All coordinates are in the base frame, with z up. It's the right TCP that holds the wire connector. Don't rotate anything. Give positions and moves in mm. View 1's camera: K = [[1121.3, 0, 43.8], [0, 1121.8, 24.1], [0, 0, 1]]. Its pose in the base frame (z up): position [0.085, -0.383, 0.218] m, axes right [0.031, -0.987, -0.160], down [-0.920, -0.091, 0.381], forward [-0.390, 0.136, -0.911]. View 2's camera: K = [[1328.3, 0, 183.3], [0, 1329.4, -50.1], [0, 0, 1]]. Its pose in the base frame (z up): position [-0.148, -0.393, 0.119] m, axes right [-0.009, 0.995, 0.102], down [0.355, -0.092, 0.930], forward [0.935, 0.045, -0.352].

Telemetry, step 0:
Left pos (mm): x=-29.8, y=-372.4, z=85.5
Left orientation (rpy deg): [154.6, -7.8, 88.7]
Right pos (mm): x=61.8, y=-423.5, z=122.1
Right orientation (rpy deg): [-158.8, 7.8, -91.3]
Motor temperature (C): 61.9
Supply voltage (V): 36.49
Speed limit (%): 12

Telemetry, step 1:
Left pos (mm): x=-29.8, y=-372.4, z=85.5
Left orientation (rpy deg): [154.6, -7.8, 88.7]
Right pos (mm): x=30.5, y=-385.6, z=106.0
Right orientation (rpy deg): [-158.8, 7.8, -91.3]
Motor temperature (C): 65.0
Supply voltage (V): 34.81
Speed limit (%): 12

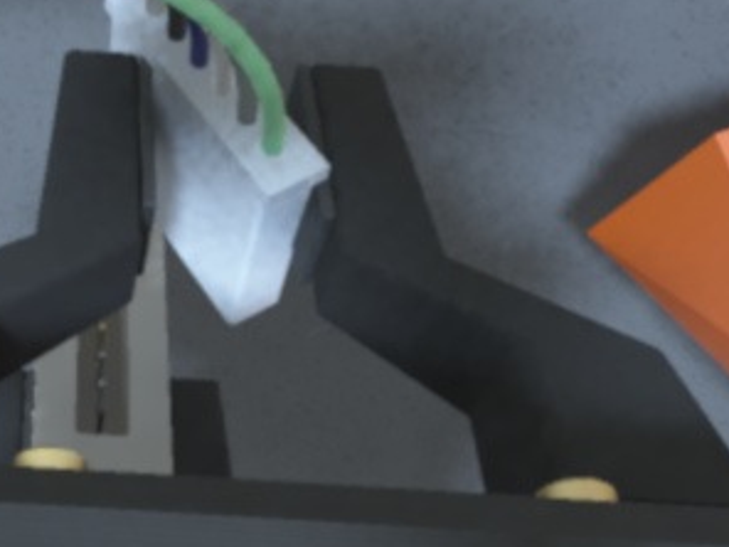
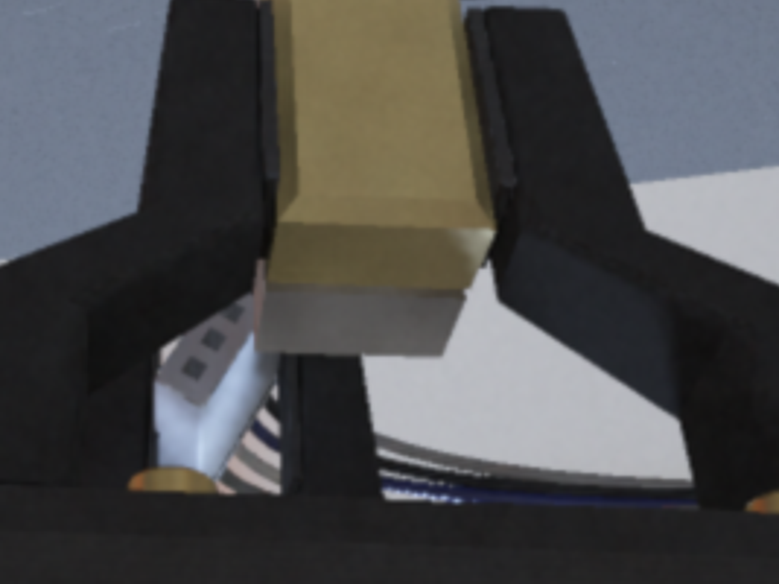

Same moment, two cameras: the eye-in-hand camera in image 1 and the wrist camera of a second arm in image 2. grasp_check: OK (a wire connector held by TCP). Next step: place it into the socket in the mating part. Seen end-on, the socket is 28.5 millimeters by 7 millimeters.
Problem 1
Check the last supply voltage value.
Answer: 34.81 V
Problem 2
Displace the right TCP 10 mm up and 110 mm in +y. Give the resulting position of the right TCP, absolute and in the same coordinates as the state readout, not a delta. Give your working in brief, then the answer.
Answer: Now at x=30.5, y=-385.6, z=106.0
Move by x=0.0, y=110.0, z=10.0
x: 30.5 + 0.0 = 30.5
y: -385.6 + 110.0 = -275.6
z: 106.0 + 10.0 = 116.0
Answer: x=30.5, y=-275.6, z=116.0
